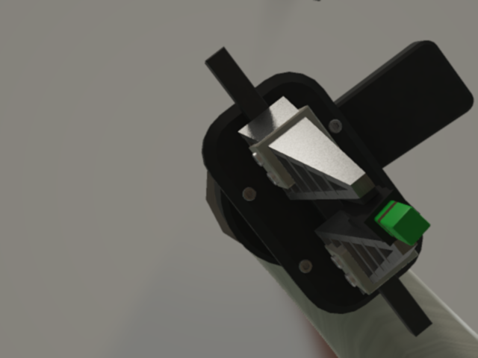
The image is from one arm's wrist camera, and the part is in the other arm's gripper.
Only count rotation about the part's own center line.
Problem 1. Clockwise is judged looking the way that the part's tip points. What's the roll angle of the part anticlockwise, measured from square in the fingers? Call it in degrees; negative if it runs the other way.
-10.2
